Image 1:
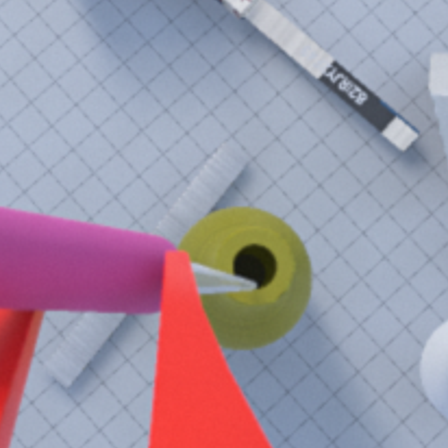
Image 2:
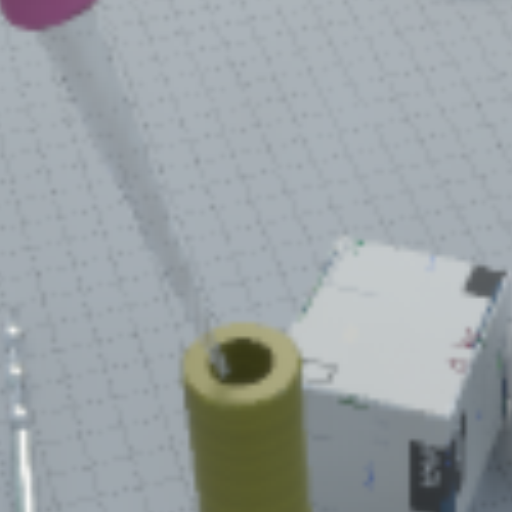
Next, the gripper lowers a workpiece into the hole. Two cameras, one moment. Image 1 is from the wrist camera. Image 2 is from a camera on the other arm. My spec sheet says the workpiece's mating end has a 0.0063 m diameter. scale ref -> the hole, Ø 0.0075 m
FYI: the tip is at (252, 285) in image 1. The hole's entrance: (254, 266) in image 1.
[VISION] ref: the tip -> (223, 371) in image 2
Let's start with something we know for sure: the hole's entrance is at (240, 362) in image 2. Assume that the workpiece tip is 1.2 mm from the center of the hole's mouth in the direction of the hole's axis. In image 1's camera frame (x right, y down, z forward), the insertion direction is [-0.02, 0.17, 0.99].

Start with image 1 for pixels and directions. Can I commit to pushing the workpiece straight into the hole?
Not yet. Tilt the workpiece's tail end 19° right, pivoting on its tip. Move the workpiece 3.2 mm toward the top of the picture. Then slide it straight in.
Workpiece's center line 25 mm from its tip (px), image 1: (201, 280)
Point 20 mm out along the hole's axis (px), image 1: (259, 262)
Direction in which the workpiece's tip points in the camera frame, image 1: [0.31, 0.18, 0.93]
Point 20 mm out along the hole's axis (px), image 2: (227, 223)
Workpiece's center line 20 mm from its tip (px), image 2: (155, 221)
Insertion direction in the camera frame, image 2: [0.01, 0.74, 0.67]
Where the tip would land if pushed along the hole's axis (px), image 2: (223, 379)
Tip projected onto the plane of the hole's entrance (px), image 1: (252, 285)

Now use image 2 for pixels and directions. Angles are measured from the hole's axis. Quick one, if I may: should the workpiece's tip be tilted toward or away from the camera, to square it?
Away
